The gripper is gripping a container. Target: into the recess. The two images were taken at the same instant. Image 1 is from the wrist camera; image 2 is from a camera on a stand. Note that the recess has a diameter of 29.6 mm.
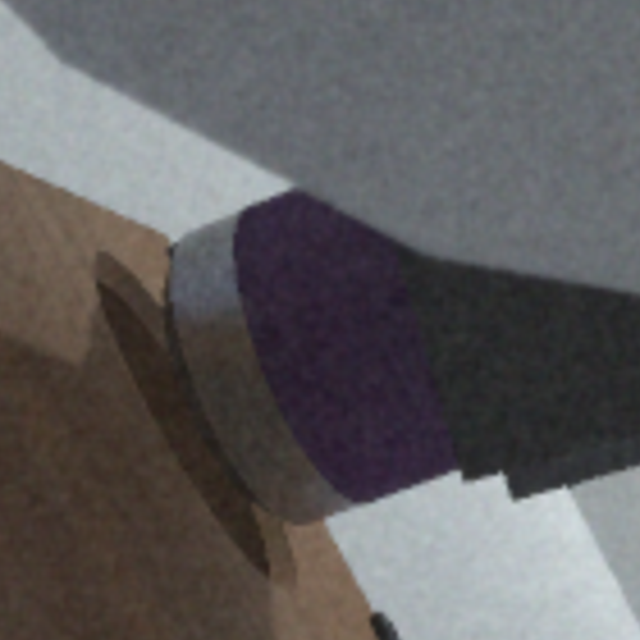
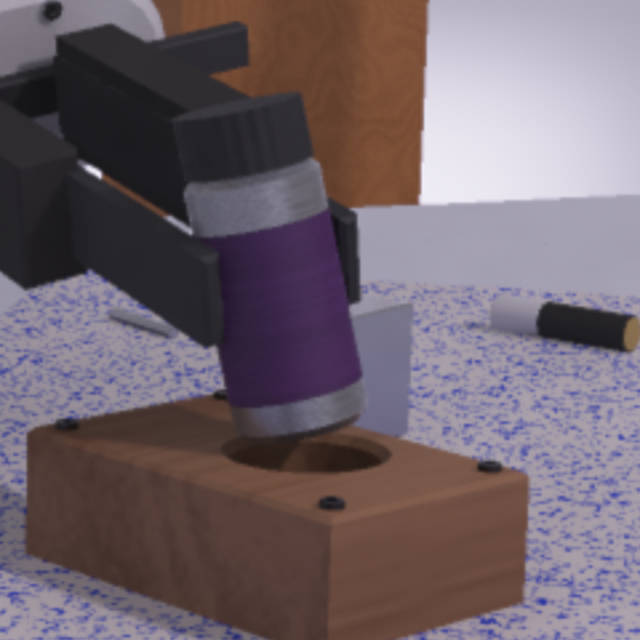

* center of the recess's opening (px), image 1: (199, 422)
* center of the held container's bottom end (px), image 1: (231, 387)
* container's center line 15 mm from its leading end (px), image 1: (389, 325)
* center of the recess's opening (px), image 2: (306, 451)
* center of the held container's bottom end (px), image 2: (303, 426)
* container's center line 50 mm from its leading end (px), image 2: (251, 176)
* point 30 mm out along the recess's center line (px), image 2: (311, 299)
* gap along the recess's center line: 4.3 mm
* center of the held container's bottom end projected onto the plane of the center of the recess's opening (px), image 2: (302, 448)
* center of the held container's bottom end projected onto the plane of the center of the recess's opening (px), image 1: (188, 411)

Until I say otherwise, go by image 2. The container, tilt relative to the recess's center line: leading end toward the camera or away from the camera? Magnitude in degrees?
toward, 2°

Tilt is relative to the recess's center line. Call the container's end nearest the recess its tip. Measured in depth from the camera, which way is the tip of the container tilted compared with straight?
Toward the camera

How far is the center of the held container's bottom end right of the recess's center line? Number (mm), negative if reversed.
-0.6

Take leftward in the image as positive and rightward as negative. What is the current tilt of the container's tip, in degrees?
-13°

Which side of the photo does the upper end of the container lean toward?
The left.

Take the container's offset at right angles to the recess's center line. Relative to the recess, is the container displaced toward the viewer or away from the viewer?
Away from the viewer

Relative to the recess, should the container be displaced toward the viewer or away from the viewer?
Toward the viewer
